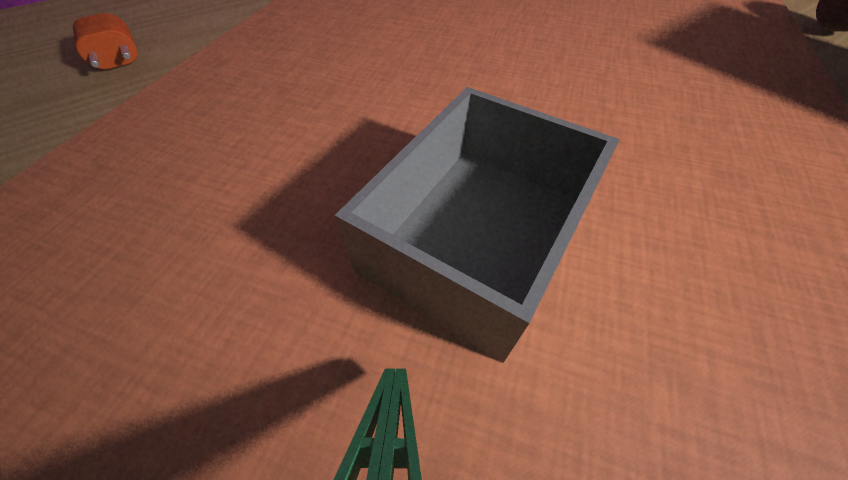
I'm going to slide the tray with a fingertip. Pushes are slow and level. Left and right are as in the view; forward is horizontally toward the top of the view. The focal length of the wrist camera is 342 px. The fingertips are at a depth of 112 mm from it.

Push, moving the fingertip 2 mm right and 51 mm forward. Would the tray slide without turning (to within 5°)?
No
